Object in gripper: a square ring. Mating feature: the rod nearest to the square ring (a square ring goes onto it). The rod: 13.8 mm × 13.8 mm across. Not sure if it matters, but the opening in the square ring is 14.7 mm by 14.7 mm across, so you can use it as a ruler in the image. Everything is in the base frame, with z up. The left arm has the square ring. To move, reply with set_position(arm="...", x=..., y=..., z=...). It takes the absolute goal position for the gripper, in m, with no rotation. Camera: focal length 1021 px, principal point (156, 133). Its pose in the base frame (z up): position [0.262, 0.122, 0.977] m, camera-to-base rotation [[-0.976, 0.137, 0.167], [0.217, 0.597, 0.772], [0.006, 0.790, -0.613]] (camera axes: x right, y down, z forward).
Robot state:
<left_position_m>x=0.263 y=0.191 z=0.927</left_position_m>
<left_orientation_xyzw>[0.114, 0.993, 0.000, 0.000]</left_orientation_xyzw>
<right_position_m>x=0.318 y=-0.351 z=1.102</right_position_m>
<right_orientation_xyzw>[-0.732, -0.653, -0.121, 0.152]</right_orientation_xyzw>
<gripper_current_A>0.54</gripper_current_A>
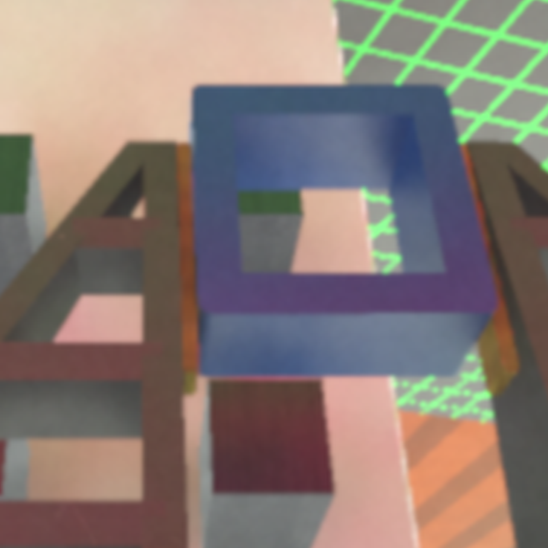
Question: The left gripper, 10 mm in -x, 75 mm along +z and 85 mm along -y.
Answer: set_position(arm="left", x=0.253, y=0.106, z=1.002)
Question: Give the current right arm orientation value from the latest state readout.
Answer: [-0.732, -0.653, -0.121, 0.152]
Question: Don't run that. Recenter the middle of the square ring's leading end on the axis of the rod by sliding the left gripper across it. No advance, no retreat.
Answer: set_position(arm="left", x=0.263, y=0.191, z=0.927)
